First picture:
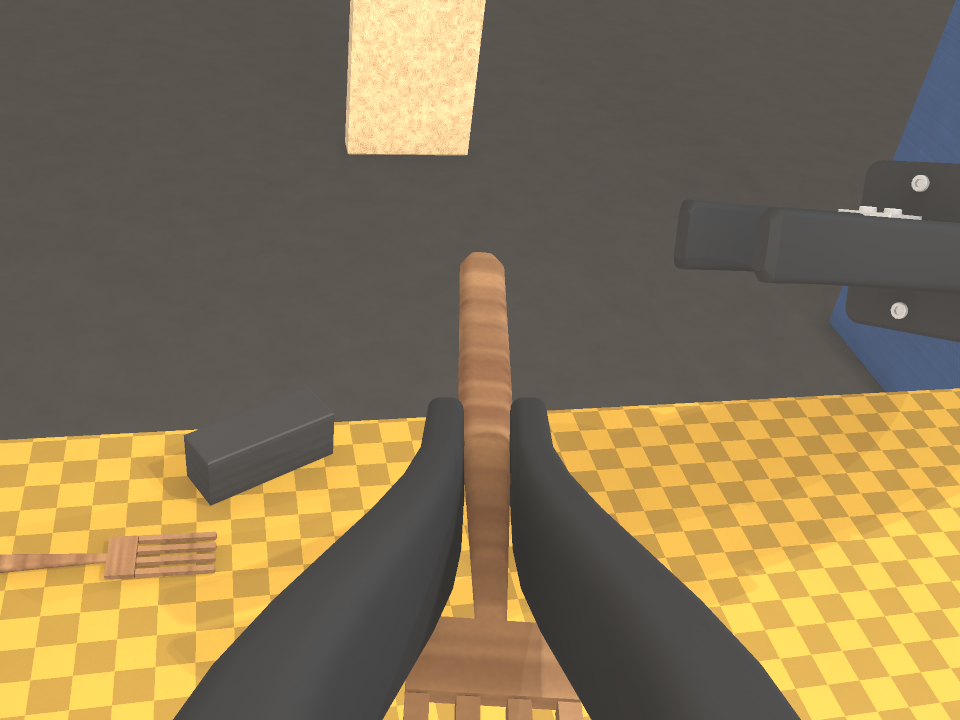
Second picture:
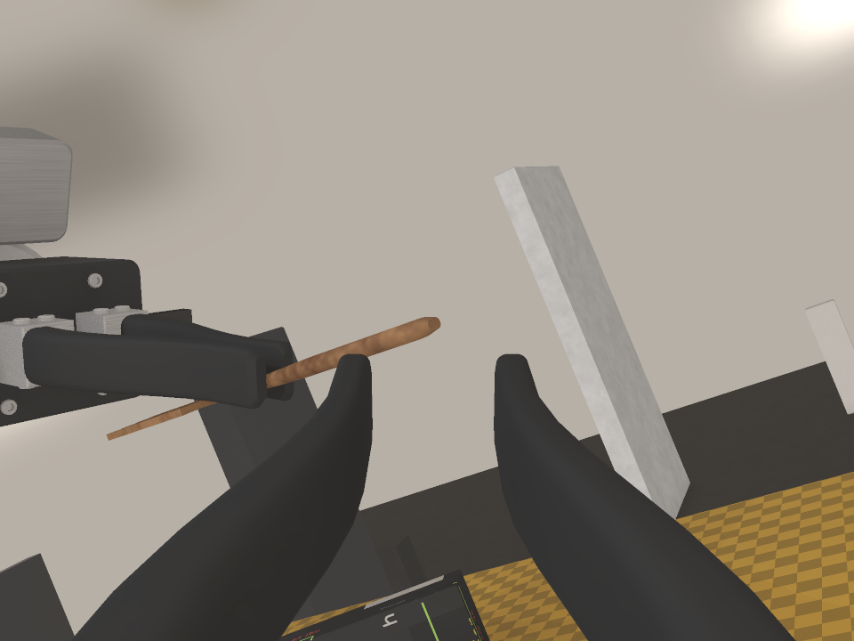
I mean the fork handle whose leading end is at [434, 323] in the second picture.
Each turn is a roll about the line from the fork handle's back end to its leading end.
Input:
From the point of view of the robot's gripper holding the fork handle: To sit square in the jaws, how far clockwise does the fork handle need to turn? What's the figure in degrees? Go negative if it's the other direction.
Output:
-7
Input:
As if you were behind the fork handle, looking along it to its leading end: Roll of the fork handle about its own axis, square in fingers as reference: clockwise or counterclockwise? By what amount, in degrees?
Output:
Clockwise, 7°
